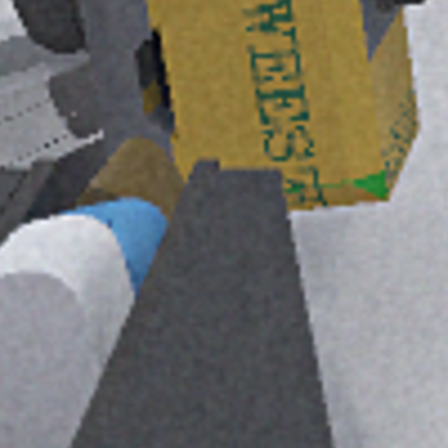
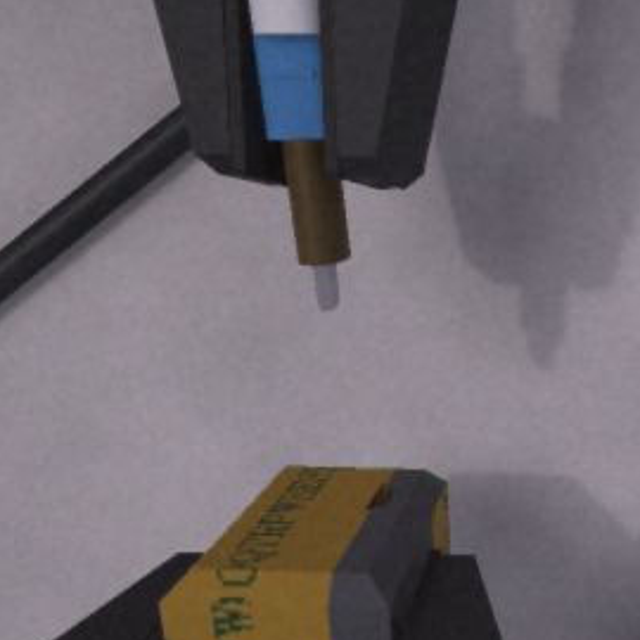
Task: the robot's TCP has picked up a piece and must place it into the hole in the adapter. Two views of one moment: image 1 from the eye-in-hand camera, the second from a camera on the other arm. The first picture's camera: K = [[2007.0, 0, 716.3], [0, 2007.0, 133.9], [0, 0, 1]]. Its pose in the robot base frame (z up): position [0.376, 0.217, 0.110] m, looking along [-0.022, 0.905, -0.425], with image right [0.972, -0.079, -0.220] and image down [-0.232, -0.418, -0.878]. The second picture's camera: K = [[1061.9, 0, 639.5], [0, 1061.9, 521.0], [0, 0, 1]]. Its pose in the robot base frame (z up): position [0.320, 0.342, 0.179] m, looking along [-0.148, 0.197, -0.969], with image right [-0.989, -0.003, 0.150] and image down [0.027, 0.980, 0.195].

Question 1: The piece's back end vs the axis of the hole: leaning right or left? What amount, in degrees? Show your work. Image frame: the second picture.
Tip at [331, 307]
20 mm back along its center line: [306, 112]
If it were straight, that would be at [316, 112]
The difference has a component of 9.7 px left
At about 10.14 px/mm, that's 9.7 / 10.14 = 1.0 mm
Its back end leans asin(1.0 / 20) = 3° that way, so its tip points right
Answer: Left, 3°

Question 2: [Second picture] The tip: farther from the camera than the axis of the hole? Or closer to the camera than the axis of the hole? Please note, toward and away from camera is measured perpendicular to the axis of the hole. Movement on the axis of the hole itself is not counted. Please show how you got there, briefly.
The second picture: tip at [331, 307], hole at [383, 495]
The first picture: tip at [169, 195], hole at [154, 84]
Let g be the gap along the axis, d the offset away from the second picture's camera, and s the offset to the right in the second picture
s ≈ -4.3 mm
In the second picture it looks 21.0 mm out along the axis: 0.94 g + 0.35 d + 0.01 s = 21.0
In the first picture it looks 6.0 mm across the axis (down is positive): 0.92 d - 0.39 s = 6.0
Solving: g = 20.6 mm, d = 4.7 mm
Answer: Farther
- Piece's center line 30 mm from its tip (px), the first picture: [70, 348]
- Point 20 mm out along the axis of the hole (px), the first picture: [85, 151]
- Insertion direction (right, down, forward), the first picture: [-0.04, -0.25, 0.97]
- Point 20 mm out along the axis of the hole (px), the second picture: [372, 321]
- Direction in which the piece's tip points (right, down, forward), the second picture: [0.02, 0.93, 0.37]
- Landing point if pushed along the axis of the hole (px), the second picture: [344, 484]
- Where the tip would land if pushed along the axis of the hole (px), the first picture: [229, 120]
